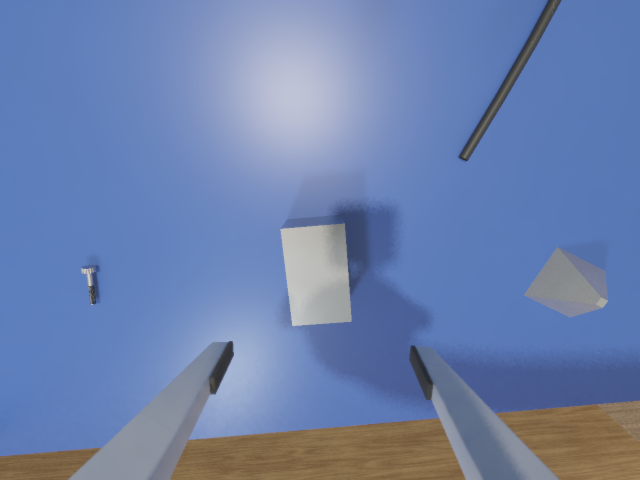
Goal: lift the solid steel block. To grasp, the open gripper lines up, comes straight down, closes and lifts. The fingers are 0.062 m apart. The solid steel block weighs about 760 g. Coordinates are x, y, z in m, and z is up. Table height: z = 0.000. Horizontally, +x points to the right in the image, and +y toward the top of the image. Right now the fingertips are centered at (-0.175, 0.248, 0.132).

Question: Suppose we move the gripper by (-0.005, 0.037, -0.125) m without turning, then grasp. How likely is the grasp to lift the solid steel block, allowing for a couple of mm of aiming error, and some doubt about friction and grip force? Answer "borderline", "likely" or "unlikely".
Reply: unlikely
